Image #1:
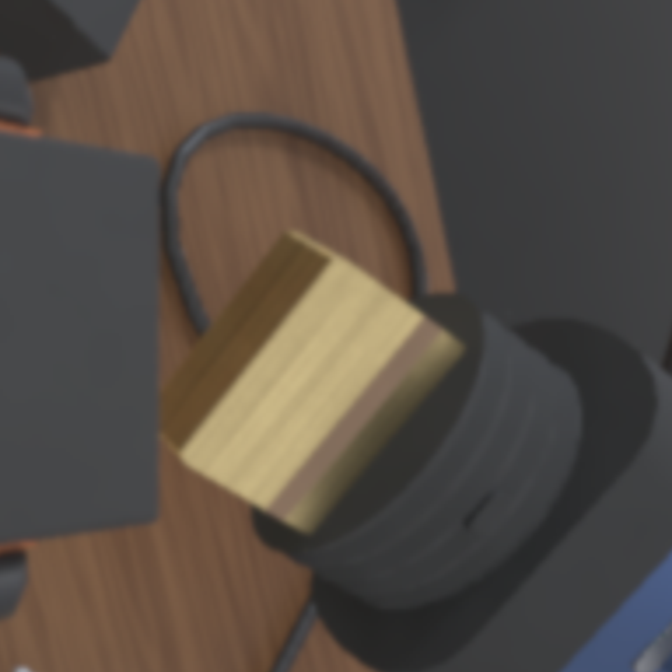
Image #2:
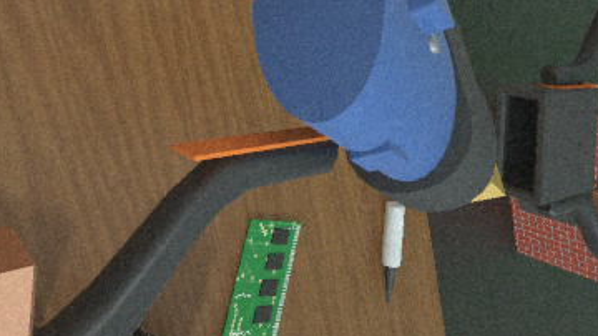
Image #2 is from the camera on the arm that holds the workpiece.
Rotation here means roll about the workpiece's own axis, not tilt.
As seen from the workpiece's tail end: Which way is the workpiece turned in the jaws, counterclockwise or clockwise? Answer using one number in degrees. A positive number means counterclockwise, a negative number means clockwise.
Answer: 26
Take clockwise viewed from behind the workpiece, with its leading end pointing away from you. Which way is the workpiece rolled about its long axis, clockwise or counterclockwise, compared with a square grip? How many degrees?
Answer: counterclockwise, 26°
